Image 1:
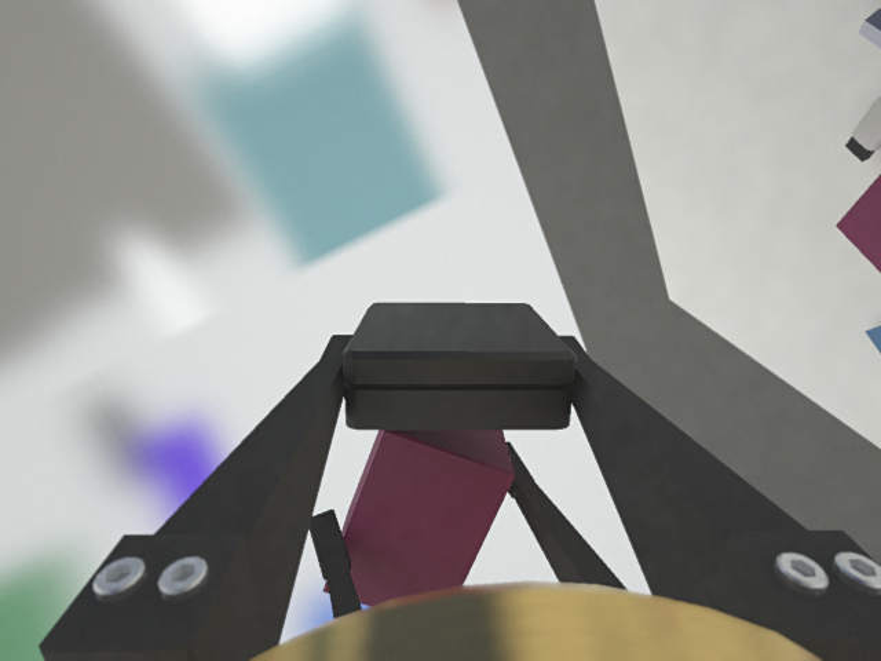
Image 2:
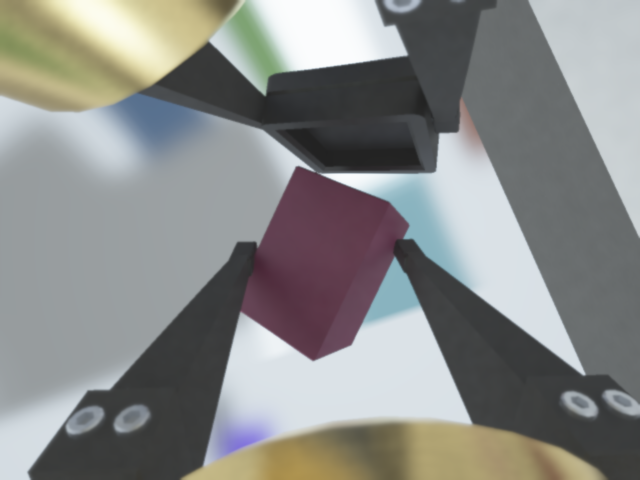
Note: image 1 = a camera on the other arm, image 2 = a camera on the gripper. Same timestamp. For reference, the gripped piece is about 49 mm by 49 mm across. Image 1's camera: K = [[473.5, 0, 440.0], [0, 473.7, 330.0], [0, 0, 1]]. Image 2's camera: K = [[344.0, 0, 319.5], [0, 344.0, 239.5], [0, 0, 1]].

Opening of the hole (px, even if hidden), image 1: (453,385)
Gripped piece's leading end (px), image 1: (450,420)
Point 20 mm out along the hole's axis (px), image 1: (452,434)
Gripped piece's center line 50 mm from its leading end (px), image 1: (408,521)
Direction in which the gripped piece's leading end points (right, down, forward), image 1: [0.36, -0.90, -0.25]
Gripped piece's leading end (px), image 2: (357,196)
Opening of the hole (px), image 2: (356,152)
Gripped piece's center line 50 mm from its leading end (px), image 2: (314,285)
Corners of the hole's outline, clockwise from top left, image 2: (280,131), (405,124), (420,169), (325,170)
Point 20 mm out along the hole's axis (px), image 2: (352,192)
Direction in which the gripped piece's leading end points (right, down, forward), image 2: [0.43, -0.90, -0.05]
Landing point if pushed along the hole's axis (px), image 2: (361,159)
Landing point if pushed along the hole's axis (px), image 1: (451,375)
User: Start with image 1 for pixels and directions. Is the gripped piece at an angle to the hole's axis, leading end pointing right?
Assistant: Yes
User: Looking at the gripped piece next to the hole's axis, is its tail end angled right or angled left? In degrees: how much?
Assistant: Left, 20°
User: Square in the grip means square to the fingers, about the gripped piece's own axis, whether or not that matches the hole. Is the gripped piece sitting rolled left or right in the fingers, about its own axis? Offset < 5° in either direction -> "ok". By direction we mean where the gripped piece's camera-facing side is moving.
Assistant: Left
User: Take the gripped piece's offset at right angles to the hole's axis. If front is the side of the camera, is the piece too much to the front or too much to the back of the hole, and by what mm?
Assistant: Too much to the back, 9.8 mm.
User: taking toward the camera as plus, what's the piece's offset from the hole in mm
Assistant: -9.8 mm
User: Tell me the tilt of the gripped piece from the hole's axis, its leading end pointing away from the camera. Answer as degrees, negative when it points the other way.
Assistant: 1
